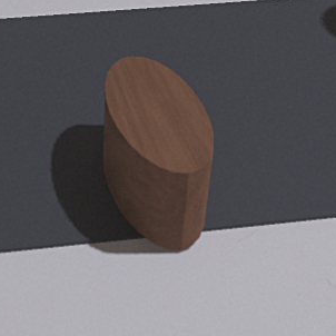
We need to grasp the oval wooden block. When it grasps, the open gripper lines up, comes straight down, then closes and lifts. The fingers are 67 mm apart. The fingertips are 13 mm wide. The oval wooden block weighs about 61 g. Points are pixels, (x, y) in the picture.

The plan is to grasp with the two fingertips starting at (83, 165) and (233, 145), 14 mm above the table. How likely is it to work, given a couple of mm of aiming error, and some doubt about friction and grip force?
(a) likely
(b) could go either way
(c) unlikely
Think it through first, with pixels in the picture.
Way in: clear.
The fingers overlap it by 24 mm from their tips.
Width at the pads: 38 mm
Once gripped, the pads press on it head-on.
Weight: about 61 g
Center of mass: (154, 146), 1 mm horizontally from the middle of where it's gripped
The pads can hold that.
Answer: a
